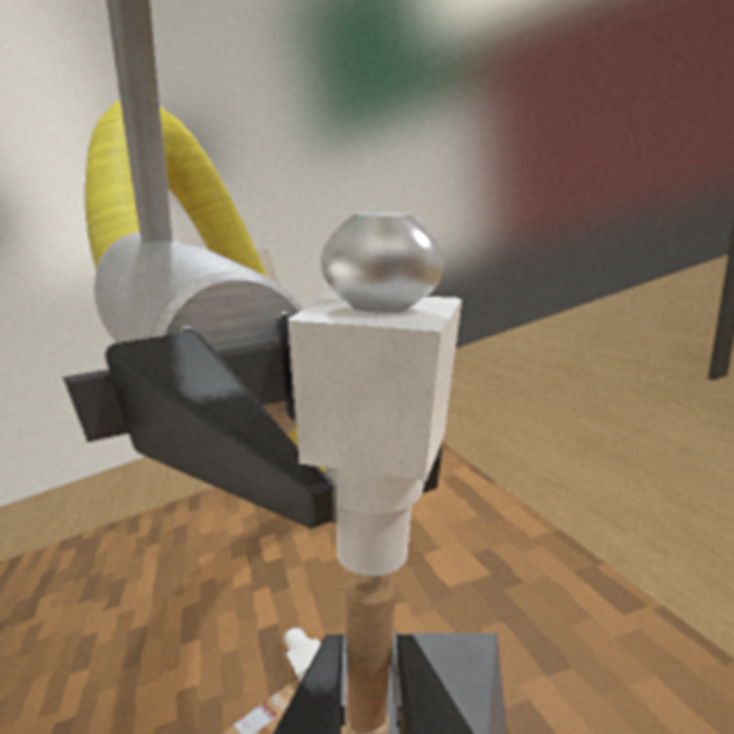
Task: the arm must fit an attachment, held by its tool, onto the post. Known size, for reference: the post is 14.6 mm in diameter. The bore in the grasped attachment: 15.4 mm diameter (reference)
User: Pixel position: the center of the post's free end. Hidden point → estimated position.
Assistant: [371, 581]
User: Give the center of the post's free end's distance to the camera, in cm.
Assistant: 14.5 cm
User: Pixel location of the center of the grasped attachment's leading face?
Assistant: [371, 554]
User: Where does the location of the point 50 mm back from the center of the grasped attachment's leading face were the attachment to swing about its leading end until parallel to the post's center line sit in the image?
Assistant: [377, 358]
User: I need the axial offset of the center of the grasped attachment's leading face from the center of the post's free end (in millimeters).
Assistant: 10 mm
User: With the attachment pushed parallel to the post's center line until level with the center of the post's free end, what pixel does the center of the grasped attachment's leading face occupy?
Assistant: [371, 581]
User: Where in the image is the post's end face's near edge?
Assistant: [370, 594]
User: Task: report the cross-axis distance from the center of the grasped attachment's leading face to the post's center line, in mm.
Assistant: 0 mm
